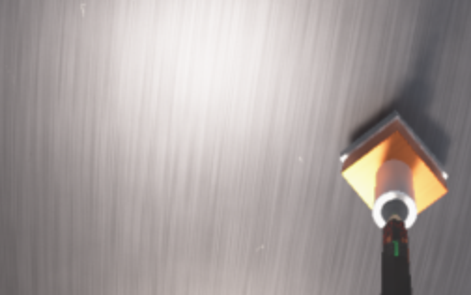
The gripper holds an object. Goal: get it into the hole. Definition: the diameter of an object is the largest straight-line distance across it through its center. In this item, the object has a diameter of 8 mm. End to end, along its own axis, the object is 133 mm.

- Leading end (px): x=394, y=214
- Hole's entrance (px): x=394, y=212
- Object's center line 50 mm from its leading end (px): x=396, y=282
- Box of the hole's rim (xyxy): [380, 198, 409, 225]
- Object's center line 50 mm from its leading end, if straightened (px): x=396, y=282
